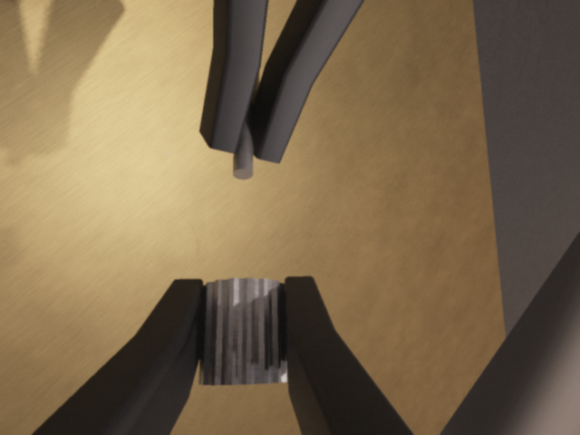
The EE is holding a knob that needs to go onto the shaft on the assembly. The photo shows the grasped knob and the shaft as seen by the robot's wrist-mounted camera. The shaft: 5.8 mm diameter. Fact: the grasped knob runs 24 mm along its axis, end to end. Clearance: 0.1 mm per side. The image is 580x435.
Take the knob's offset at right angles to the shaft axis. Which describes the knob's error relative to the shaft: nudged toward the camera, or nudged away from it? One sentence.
It's nudged away from the camera.
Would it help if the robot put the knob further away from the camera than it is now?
No
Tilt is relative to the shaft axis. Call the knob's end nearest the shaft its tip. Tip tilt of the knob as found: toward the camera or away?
As found, the tip is tilted 4.7° toward the camera.
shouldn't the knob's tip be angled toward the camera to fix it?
no
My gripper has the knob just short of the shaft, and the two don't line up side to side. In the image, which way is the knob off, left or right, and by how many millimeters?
Right, 1 mm
